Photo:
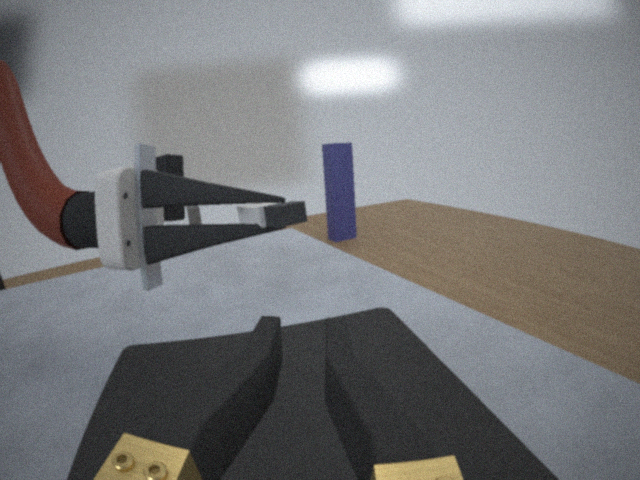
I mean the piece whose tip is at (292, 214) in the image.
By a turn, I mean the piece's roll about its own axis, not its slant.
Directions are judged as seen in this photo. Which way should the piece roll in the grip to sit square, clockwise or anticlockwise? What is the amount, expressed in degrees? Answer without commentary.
Clockwise, 7°
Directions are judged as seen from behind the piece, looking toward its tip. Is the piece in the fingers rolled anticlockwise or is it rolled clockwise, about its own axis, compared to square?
Clockwise
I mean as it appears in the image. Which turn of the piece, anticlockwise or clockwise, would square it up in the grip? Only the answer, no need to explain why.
Clockwise
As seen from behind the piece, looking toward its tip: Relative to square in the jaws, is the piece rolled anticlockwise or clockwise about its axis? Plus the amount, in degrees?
Clockwise, 7°
